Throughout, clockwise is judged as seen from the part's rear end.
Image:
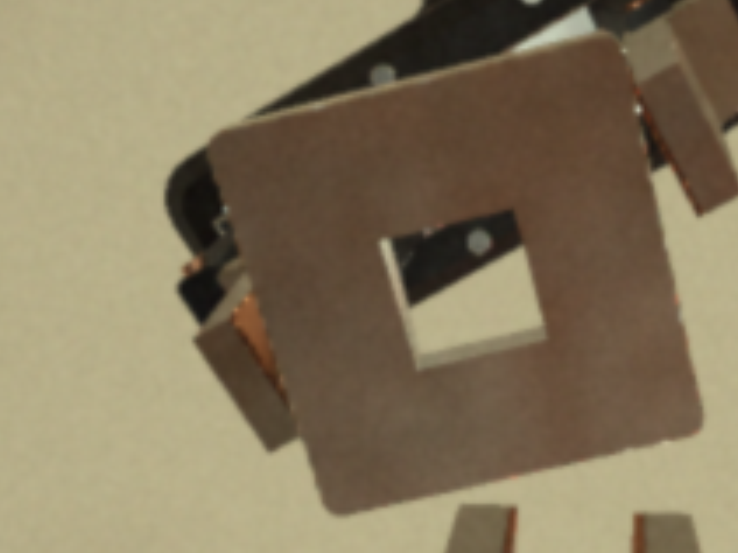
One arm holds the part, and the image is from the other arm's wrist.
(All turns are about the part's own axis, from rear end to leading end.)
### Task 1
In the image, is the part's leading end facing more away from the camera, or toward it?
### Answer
Toward
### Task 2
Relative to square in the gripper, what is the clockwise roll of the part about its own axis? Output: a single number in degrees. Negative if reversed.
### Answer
-16
